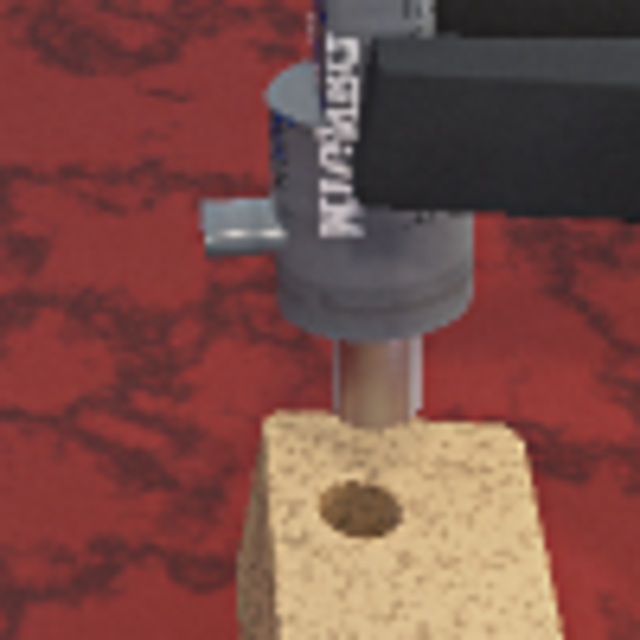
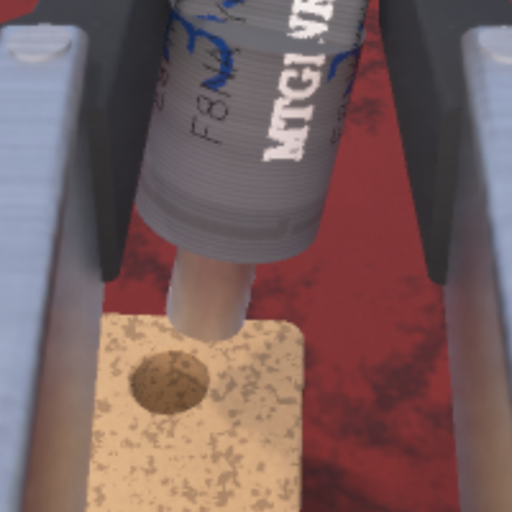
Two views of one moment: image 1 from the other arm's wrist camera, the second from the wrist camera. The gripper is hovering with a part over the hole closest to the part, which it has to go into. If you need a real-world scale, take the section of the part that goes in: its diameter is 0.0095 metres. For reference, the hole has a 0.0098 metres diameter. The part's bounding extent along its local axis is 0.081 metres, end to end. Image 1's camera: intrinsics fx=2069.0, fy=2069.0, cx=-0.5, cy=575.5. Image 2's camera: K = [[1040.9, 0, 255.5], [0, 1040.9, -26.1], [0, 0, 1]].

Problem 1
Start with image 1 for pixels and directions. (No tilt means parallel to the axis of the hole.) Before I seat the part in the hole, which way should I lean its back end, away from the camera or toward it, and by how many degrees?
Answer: Toward the camera, by 8.1 degrees.
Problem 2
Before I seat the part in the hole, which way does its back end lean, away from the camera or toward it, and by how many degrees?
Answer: Away from the camera, by 8.1 degrees.
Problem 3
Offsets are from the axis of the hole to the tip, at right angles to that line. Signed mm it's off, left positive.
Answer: 0.9 mm
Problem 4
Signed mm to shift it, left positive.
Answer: -0.9 mm
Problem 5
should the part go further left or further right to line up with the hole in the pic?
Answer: further right
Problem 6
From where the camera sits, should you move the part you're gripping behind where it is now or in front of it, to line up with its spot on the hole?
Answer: In front
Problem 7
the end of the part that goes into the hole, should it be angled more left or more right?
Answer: left
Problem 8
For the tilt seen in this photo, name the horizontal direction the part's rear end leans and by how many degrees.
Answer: Left, 12.5°
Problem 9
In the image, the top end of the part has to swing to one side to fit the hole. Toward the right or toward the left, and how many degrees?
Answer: Toward the right, 12.5°
